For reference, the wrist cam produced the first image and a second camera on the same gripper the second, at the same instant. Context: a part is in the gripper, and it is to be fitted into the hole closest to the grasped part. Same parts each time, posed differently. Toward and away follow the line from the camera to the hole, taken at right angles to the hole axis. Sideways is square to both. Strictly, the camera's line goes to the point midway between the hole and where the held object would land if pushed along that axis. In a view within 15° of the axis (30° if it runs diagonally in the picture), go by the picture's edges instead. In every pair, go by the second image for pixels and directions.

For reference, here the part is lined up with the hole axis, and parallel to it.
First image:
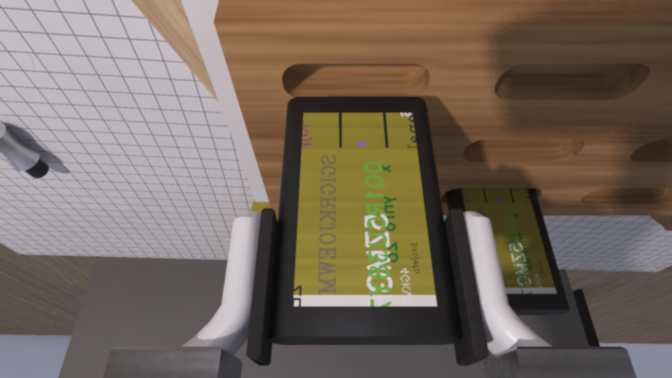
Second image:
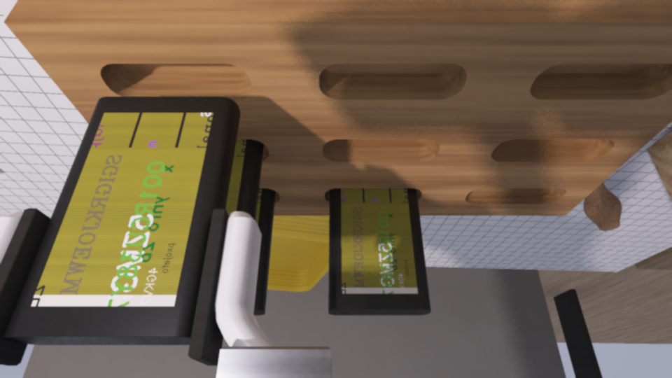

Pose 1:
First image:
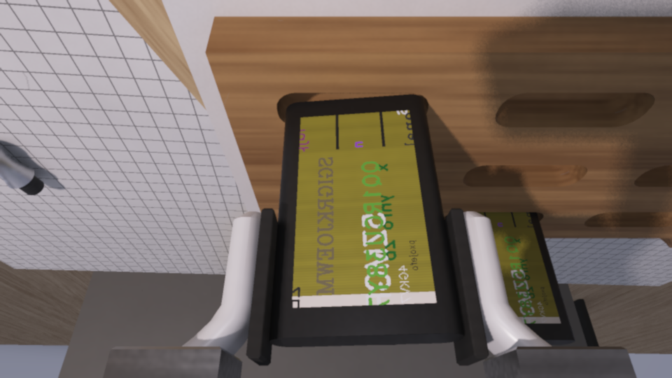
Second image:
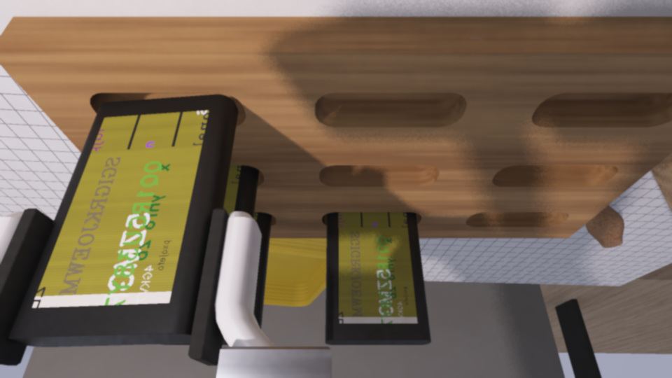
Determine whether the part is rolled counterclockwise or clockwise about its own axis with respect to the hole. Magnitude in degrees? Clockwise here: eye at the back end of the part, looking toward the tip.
counterclockwise, 5 degrees
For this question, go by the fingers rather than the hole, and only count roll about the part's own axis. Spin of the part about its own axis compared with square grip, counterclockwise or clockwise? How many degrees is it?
counterclockwise, 5 degrees
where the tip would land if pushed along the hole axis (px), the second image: [170, 108]

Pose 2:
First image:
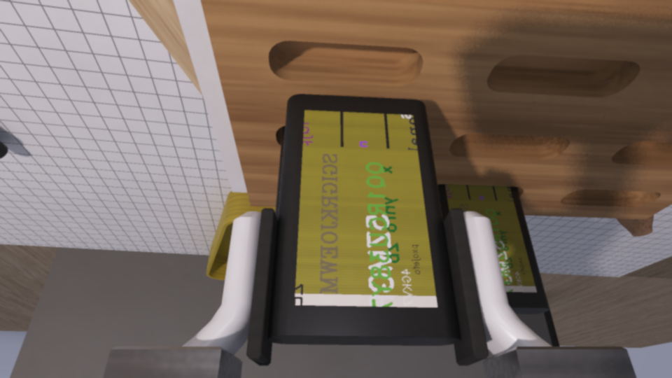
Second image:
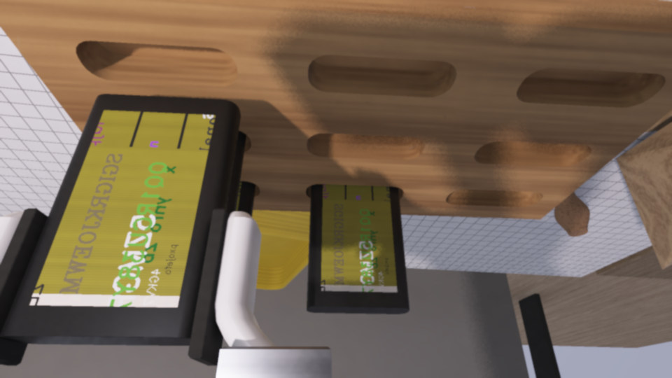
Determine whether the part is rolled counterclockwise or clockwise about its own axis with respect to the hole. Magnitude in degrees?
0 degrees
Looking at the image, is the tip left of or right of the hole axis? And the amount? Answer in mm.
right, 5 mm
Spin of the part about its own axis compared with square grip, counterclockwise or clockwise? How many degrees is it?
clockwise, 4 degrees
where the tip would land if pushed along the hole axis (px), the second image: [177, 81]

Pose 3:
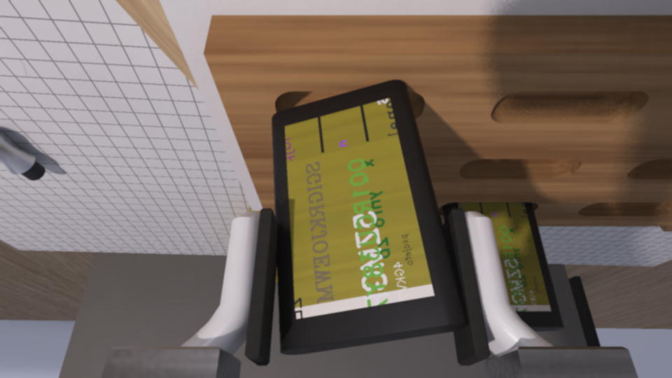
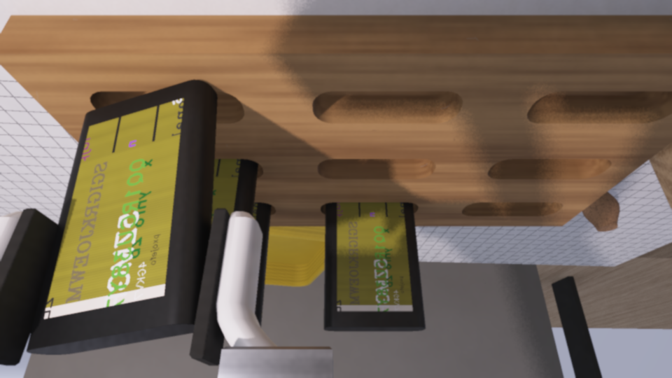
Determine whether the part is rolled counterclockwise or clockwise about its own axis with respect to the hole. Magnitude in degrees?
counterclockwise, 16 degrees
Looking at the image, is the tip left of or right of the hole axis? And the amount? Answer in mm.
left, 4 mm
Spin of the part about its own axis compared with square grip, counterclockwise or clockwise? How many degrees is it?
counterclockwise, 16 degrees
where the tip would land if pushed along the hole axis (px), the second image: [153, 100]
